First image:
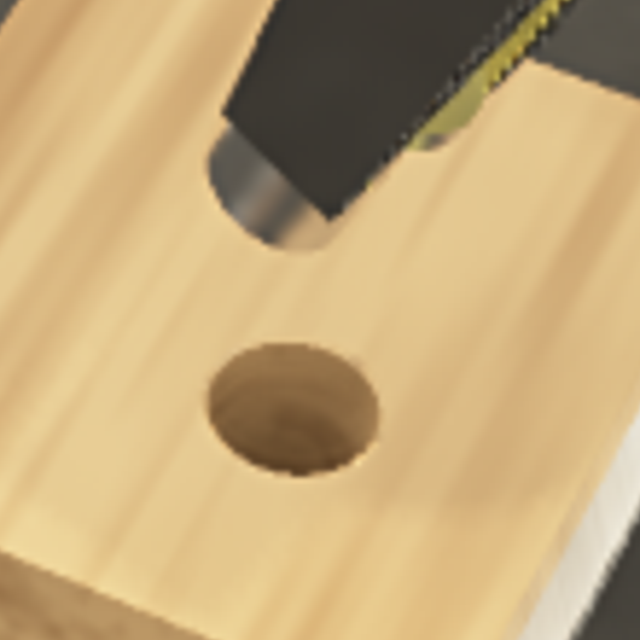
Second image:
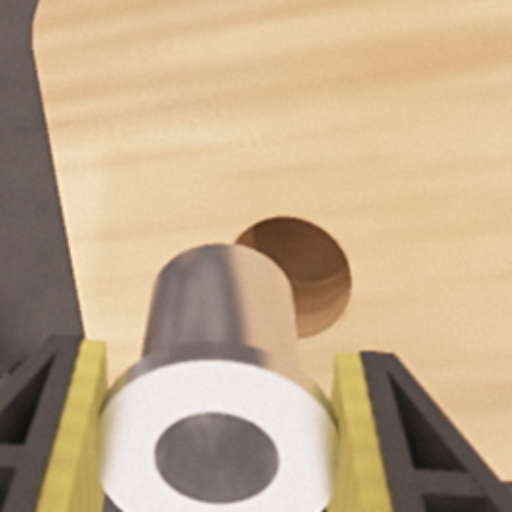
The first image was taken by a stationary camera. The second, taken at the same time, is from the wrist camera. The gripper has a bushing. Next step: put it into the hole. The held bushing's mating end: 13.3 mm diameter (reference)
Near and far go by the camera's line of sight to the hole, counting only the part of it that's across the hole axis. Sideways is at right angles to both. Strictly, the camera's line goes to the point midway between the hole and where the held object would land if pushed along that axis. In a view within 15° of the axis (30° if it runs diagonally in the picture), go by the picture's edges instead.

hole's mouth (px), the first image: [294, 404]
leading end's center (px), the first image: [275, 189]
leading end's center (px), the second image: [221, 303]
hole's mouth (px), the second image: [286, 279]
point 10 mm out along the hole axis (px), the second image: [275, 309]
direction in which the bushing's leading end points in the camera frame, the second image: [0.07, -0.39, 0.92]
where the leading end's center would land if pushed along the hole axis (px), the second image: [262, 230]
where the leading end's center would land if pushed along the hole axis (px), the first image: [220, 392]
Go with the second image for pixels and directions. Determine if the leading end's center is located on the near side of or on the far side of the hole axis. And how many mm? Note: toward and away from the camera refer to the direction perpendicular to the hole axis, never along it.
near side, 4.4 mm
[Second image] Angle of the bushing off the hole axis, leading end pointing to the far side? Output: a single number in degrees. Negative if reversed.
-11.9
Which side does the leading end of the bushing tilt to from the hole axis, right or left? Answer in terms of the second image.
left
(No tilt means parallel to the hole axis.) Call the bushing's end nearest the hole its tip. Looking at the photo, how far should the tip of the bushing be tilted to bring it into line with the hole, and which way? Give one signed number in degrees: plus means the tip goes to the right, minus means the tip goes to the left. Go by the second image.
16.2°
